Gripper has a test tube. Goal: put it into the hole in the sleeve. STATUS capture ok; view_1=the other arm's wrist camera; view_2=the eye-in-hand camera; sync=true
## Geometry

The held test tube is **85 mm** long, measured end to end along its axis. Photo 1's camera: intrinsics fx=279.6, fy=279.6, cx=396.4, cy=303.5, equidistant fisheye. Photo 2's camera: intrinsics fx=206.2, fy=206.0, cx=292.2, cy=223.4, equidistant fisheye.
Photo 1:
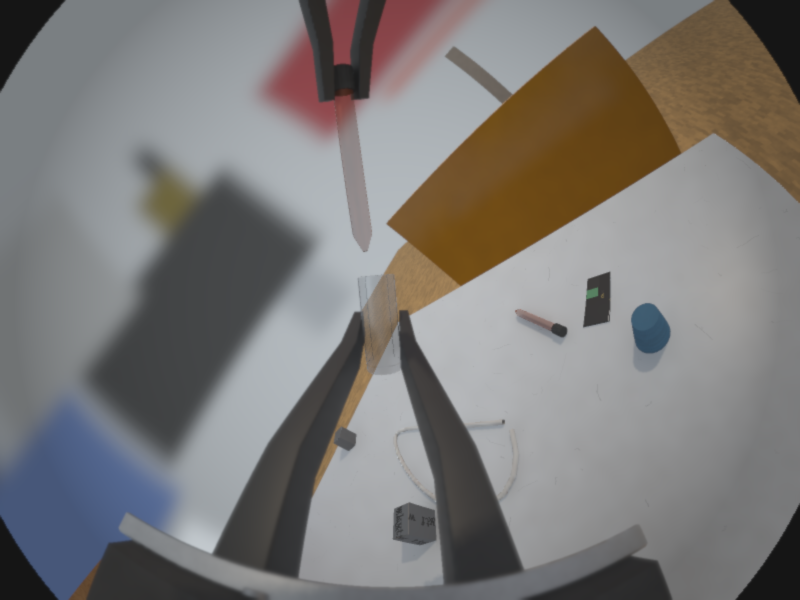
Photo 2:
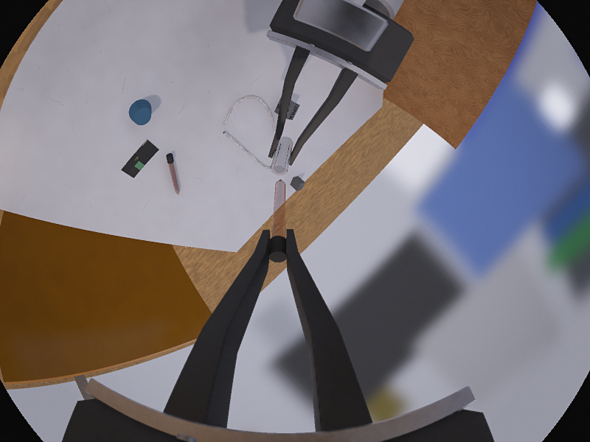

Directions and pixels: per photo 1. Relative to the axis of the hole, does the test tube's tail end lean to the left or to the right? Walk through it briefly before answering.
Tip at (365, 251)
50 mm back along its center line: (349, 138)
If it were straight, that would be at (357, 148)
The difference has a component of 7.2 px to the left
At about 2.26 px/mm, that's 7.2 / 2.26 = 3.2 mm
Its tail end leans asin(3.2 / 50) = 4° that way, so its tip points to the right
Answer: left

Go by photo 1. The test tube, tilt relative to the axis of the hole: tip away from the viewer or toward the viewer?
away
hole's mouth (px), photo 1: (375, 275)
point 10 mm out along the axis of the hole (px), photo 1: (373, 252)
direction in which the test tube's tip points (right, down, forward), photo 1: [0.12, 0.91, 0.39]
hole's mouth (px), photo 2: (279, 169)
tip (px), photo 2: (280, 180)
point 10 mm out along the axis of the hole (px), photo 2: (277, 177)
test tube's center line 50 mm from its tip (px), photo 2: (279, 217)
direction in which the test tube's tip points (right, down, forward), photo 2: [-0.03, -0.68, 0.73]
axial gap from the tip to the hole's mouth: 11.1 mm
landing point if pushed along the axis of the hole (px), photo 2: (282, 171)
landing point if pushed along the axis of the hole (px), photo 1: (367, 276)
